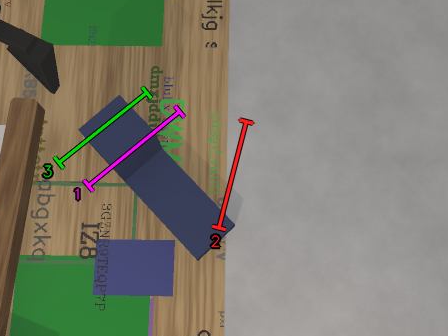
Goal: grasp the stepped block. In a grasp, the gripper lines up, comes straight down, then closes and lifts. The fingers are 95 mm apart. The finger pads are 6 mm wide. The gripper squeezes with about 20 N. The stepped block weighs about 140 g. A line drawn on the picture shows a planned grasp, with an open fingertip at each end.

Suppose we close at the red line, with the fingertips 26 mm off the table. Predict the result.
The fingers miss it, and close on air.
